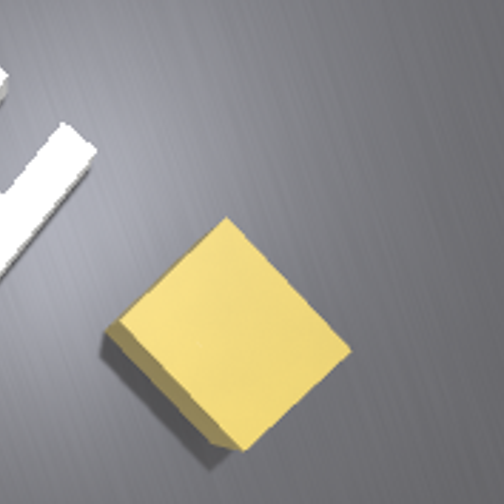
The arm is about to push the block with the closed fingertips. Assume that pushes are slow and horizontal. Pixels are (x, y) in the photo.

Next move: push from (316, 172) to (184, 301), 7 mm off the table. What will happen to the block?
It slides, and turns counterclockwise by about 40° (seen from above).
